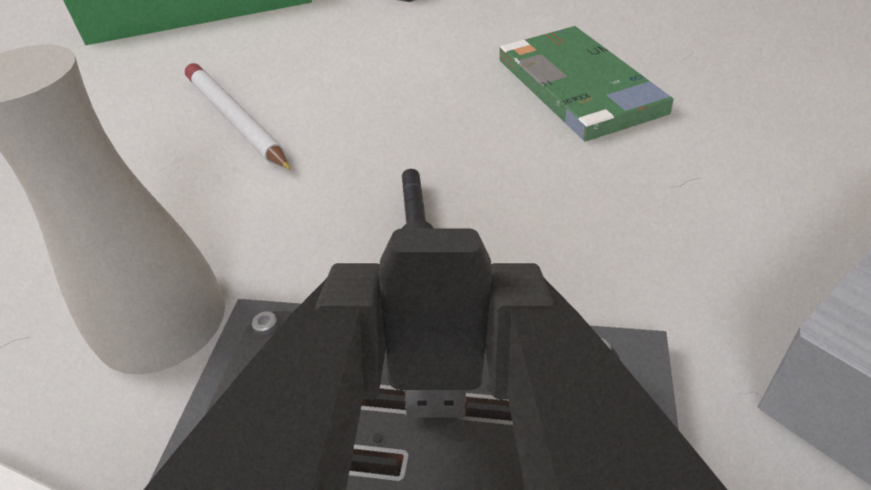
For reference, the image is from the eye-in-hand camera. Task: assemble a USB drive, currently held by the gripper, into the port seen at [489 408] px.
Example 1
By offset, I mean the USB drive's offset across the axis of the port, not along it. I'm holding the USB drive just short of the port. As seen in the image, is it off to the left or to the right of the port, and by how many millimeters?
To the left, 11 mm
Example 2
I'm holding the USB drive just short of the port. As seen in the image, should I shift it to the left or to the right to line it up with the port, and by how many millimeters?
To the right, 11 mm
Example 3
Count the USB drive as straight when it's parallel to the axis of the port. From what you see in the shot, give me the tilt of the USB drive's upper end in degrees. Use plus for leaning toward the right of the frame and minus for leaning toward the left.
4°
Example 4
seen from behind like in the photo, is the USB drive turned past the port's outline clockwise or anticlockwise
anticlockwise
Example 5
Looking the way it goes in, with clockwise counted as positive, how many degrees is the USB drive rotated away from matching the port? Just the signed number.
-9
